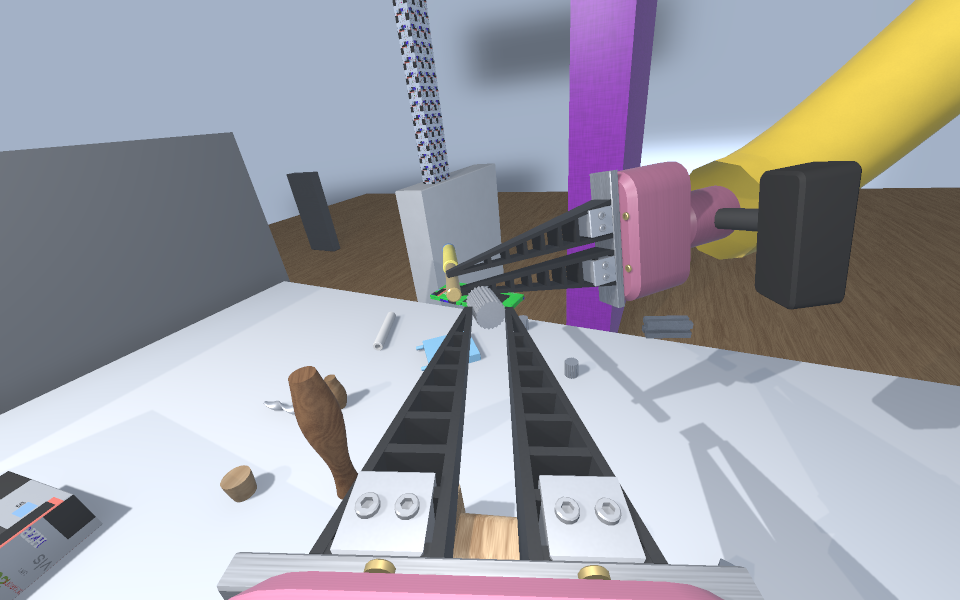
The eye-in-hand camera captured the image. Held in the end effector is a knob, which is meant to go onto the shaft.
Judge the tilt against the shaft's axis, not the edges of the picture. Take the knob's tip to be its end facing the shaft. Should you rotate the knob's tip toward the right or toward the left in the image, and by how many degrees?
Toward the right, 8.6°
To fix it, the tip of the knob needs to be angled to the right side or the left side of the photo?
It needs to be angled to the right side.
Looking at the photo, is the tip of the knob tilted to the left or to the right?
To the left.
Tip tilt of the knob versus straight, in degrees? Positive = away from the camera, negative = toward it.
-10.4°
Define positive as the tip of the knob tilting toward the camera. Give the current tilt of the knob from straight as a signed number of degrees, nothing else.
10.4
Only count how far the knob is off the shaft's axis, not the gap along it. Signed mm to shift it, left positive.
12.8 mm
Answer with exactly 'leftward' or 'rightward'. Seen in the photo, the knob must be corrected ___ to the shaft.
leftward
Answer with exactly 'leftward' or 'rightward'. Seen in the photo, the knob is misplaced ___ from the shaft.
rightward
